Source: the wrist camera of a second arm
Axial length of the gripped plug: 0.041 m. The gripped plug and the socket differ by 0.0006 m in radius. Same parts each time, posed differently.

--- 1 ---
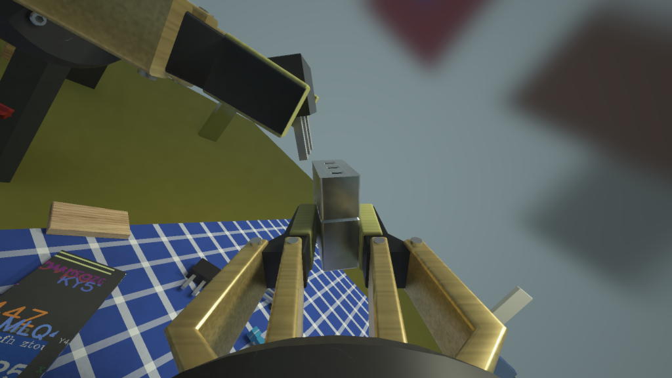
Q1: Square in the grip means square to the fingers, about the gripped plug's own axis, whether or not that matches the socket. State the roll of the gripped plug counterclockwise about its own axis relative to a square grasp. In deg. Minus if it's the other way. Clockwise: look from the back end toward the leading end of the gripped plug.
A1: 0
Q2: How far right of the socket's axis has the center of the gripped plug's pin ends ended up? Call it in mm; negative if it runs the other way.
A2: -13.0

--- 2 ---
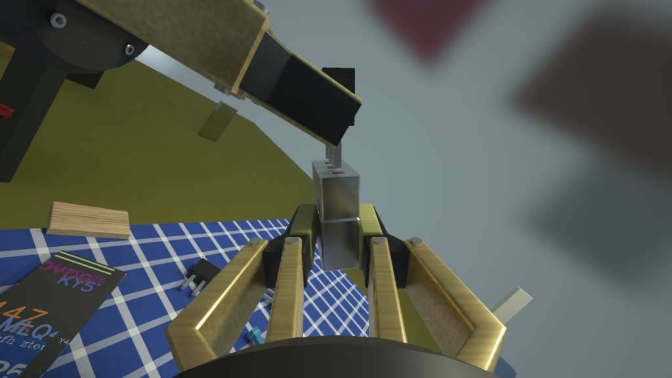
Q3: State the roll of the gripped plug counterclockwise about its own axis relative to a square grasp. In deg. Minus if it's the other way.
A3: 0
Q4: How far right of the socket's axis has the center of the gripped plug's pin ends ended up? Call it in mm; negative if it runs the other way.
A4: 0.0

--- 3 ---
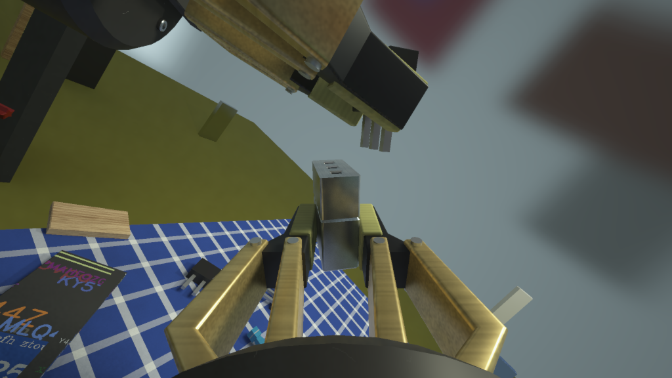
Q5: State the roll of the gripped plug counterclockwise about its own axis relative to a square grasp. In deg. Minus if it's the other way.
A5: 0
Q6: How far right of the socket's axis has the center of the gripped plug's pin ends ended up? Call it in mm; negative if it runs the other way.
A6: 20.6

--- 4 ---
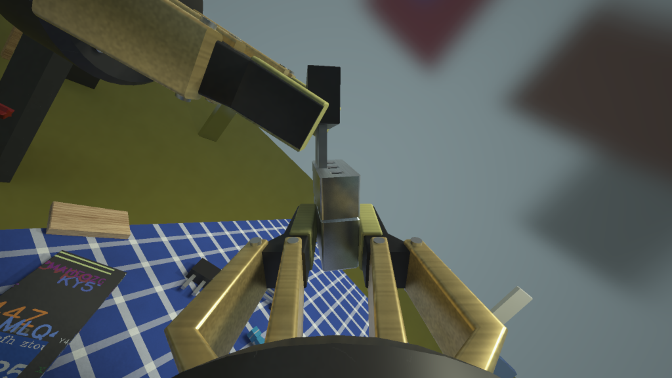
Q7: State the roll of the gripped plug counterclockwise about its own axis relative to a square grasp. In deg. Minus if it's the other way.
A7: 15
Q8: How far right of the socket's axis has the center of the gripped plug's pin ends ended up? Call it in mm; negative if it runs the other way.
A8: -6.2
